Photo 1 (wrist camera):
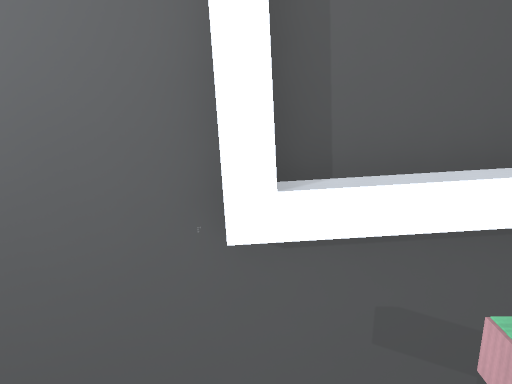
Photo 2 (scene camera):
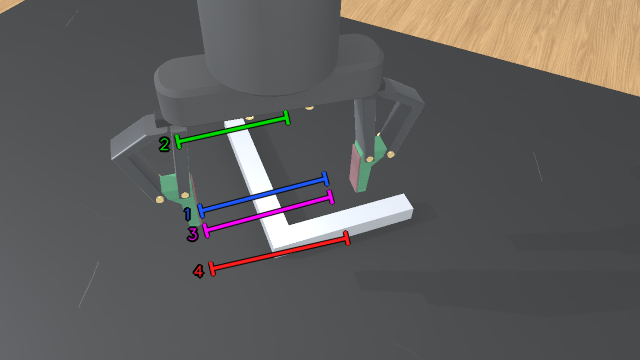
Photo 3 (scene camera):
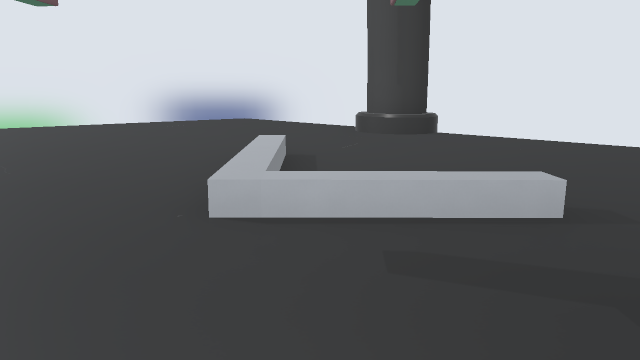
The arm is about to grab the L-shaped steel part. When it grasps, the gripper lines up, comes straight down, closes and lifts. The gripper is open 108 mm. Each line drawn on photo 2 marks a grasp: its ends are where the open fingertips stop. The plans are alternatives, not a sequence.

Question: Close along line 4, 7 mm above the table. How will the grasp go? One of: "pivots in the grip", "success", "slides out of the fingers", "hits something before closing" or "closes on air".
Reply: hits something before closing

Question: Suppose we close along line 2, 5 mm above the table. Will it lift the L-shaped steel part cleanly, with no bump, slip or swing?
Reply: No

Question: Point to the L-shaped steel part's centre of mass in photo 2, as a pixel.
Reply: (291, 194)

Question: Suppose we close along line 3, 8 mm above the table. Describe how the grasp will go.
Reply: It's held firmly, and lifts cleanly.
